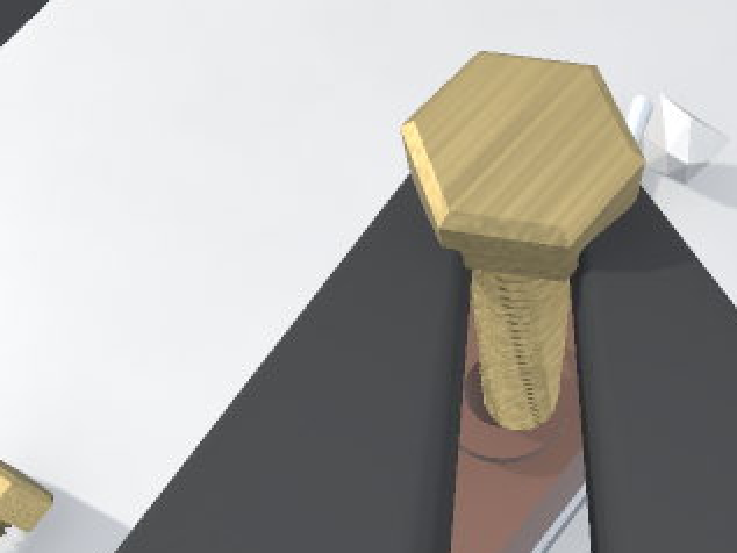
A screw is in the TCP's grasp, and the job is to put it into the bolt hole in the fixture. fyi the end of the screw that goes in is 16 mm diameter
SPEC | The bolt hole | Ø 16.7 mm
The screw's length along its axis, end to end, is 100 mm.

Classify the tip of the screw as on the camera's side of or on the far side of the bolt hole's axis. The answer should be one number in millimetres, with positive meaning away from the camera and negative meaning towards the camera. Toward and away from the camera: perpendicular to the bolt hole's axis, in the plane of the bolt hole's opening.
-2.1
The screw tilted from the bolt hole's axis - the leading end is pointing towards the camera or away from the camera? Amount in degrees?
0°
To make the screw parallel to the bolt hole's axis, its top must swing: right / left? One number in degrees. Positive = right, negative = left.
0
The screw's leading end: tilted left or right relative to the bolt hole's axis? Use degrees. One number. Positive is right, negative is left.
0
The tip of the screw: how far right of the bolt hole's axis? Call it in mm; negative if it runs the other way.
3.7
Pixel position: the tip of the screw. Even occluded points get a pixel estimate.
[520, 395]
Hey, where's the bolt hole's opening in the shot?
[503, 388]
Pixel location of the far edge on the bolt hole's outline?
[502, 351]
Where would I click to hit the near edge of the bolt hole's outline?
[504, 426]
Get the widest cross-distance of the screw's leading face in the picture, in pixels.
67 px
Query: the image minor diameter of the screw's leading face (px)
65 px
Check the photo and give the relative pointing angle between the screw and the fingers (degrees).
60°
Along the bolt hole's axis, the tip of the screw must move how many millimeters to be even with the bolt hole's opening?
1.1 mm
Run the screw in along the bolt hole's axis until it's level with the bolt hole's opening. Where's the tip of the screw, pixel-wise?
[520, 397]
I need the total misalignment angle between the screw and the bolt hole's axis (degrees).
0°
